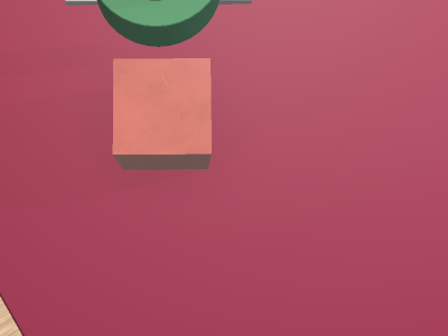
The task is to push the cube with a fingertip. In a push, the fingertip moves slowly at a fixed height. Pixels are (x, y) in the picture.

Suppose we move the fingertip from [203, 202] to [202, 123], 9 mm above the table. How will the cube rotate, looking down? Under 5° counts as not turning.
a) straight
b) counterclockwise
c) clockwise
b
